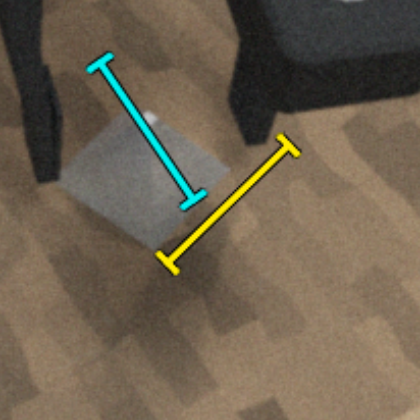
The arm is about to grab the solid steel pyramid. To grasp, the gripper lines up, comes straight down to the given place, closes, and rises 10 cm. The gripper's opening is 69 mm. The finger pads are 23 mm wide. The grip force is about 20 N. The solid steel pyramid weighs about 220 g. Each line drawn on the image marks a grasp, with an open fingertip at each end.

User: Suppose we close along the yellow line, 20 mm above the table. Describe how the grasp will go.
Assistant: The fingers miss it, and close on air.
